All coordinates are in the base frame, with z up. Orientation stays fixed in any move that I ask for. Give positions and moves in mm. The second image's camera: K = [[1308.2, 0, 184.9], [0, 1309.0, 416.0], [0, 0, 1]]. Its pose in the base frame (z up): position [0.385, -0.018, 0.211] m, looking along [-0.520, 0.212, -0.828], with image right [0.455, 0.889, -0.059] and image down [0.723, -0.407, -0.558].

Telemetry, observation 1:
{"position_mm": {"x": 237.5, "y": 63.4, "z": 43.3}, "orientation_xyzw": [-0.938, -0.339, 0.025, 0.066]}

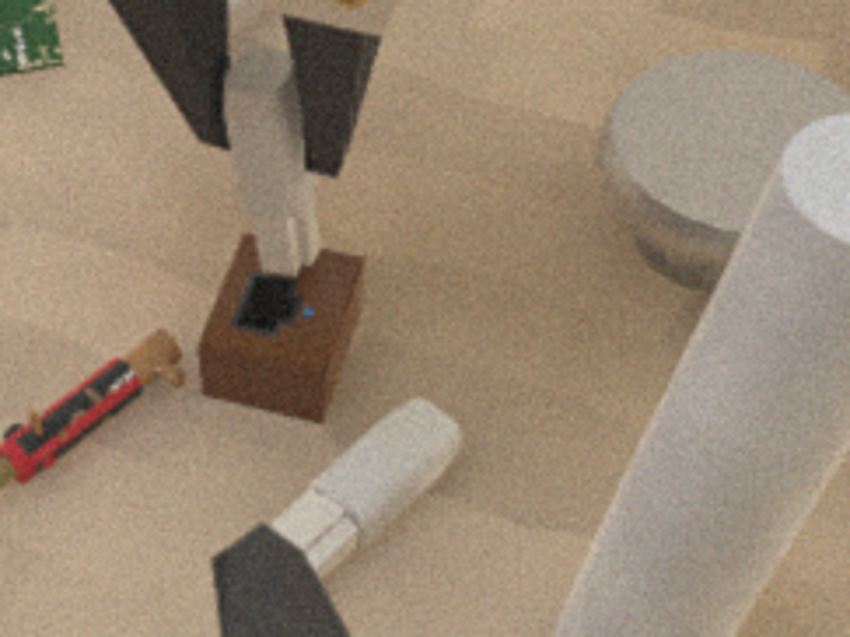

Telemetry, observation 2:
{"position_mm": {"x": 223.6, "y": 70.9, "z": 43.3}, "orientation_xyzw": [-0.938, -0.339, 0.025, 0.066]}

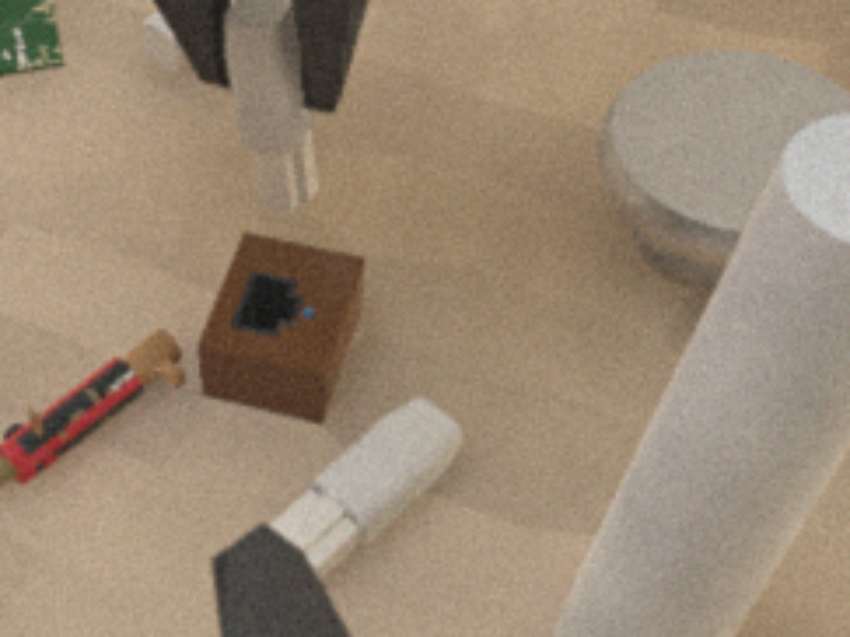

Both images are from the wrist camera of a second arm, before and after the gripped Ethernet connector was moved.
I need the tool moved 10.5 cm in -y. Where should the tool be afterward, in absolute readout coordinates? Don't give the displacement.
{"x": 223.6, "y": -34.1, "z": 43.3}

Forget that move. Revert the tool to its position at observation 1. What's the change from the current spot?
{"x": 13.9, "y": -7.5, "z": 0.0}
